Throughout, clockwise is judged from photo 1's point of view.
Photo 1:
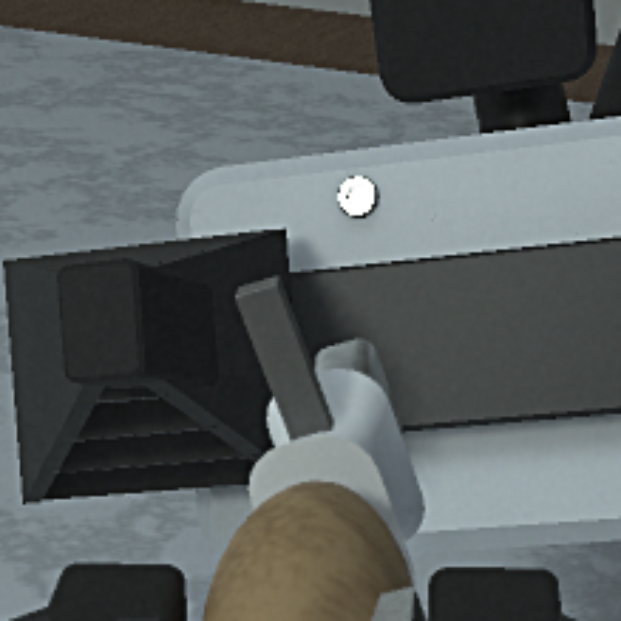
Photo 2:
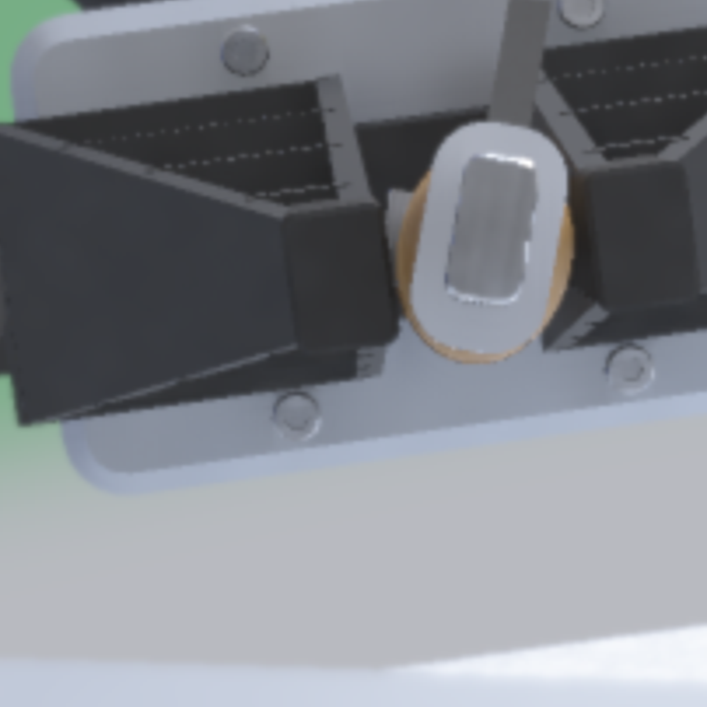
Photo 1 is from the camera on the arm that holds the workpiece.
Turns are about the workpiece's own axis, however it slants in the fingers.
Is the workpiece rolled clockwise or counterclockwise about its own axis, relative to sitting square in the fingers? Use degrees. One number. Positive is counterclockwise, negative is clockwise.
+18.1
